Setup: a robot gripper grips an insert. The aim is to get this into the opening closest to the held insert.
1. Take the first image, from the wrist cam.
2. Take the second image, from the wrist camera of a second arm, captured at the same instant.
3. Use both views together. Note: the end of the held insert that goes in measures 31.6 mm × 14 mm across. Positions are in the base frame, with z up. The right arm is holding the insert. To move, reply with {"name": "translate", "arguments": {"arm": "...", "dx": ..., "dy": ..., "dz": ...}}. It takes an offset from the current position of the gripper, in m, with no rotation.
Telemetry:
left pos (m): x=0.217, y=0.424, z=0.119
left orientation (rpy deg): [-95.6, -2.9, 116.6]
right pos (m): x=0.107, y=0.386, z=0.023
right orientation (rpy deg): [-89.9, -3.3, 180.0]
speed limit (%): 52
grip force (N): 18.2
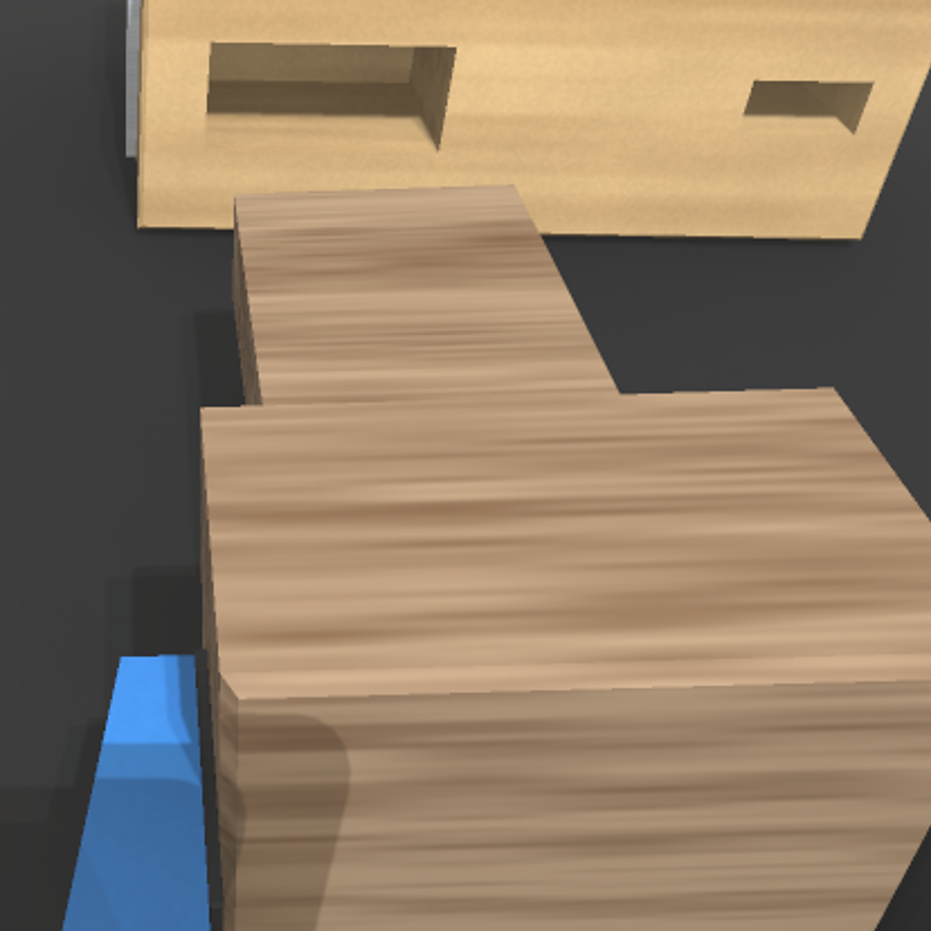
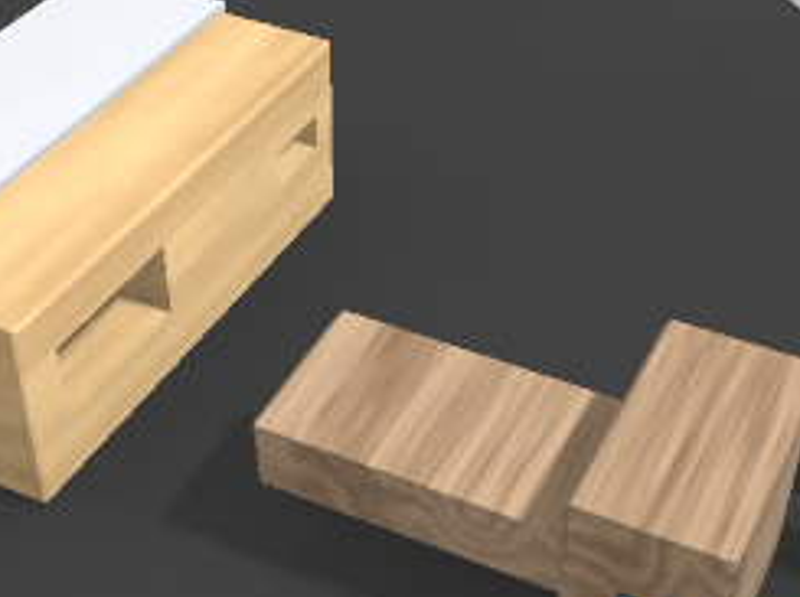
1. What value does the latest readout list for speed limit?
52%
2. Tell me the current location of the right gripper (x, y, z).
x=0.107, y=0.386, z=0.023
